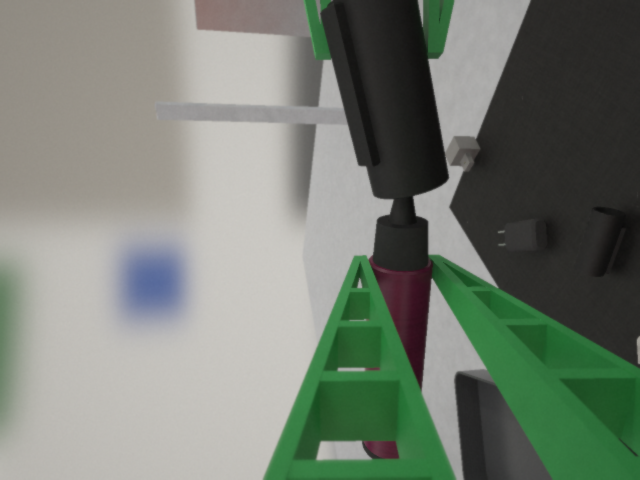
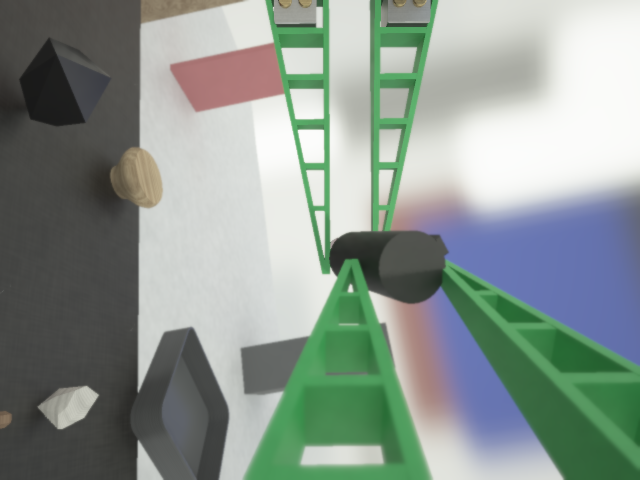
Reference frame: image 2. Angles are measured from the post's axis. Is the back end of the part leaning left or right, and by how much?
Right, 15.2°
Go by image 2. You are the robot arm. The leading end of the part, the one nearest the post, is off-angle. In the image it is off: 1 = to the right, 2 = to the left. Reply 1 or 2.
2
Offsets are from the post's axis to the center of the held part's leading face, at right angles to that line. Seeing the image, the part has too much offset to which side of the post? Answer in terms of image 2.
The left
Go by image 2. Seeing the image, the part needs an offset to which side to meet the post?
The right
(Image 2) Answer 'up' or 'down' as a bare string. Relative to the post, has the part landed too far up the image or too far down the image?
up
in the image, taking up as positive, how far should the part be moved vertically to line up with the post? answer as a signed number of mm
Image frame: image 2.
-3.4 mm
